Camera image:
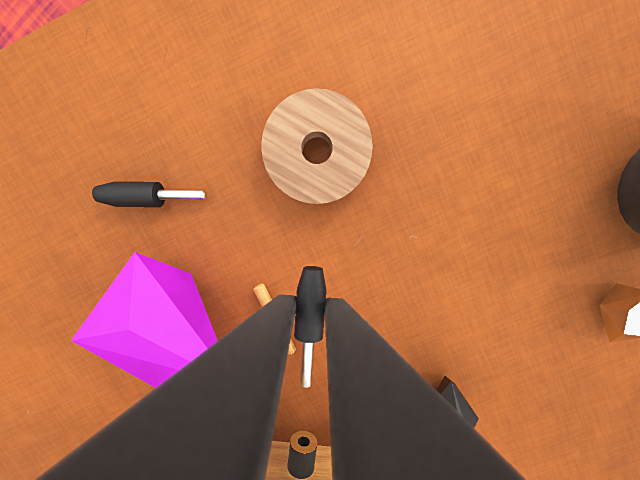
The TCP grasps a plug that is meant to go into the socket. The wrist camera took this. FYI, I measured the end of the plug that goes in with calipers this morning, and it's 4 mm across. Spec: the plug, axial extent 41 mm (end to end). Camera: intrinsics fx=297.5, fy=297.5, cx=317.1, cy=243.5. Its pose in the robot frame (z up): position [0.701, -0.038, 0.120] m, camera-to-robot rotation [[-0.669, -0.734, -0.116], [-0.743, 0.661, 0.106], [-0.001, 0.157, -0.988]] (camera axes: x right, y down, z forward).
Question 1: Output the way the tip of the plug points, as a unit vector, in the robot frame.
[-0.70, 0.72, 0.00]

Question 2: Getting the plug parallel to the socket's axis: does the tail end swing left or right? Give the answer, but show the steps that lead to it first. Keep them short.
Tip at [305, 385]
30 mm back along its center line: [310, 301]
If it were straight, that would be at [314, 302]
The difference has a component of 4.1 px left
At about 3.06 px/mm, that's 4.1 / 3.06 = 1.3 mm
Its tail end leans asin(1.3 / 30) = 2° that way, so its tip points right
Answer: Right

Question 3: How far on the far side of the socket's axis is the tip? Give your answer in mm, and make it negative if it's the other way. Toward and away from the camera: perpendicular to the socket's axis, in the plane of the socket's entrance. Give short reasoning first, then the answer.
Tip at [305, 385], socket at [303, 441]
Gap along the axis ≈ 23.7 mm
Pushed straight in, it lands at [298, 445]
Its miss has a component of 5.0 px toward the camera
Scale that way ≈ 2.29 px/mm
Offset = 5.0 / 2.29 = 2.2 mm
Answer: -2.2

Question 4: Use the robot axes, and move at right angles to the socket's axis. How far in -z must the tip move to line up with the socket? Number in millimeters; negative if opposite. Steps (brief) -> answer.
Move right ≈ 1.8 mm, along [-0.75, -0.66, 0.04]
Move away from the camera ≈ 2.2 mm, along [-0.03, -0.03, -1.00]
z: 1.8 × 0.04 + 2.2 × -1.0 = -2.1 mm
Answer: +2.1

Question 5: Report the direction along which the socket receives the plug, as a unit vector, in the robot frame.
[-0.66, 0.75, 0.00]
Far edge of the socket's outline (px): [304, 436]
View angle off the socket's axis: 47°
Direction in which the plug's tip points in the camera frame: [-0.07, 0.99, 0.16]
